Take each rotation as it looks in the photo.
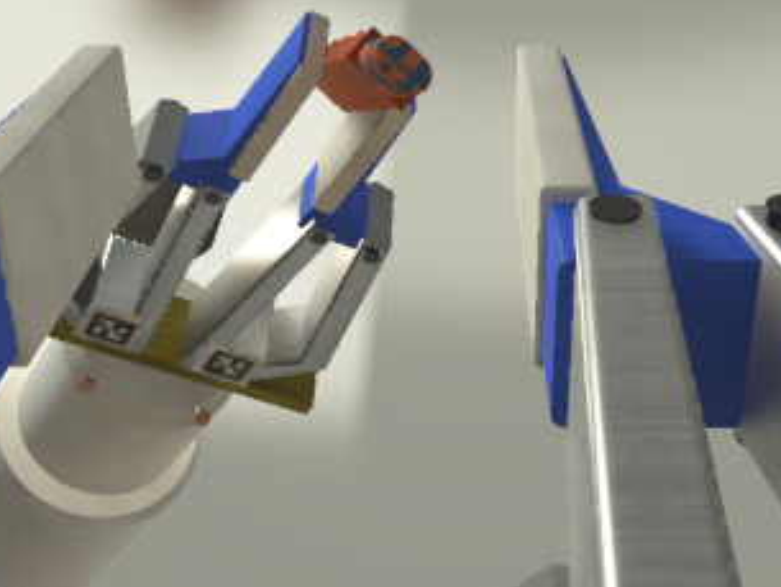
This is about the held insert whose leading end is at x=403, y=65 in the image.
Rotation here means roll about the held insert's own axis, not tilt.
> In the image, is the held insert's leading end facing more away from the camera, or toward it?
Toward
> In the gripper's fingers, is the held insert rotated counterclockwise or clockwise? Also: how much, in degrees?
Clockwise, 20°
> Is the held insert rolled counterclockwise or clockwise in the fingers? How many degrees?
Clockwise, 20°
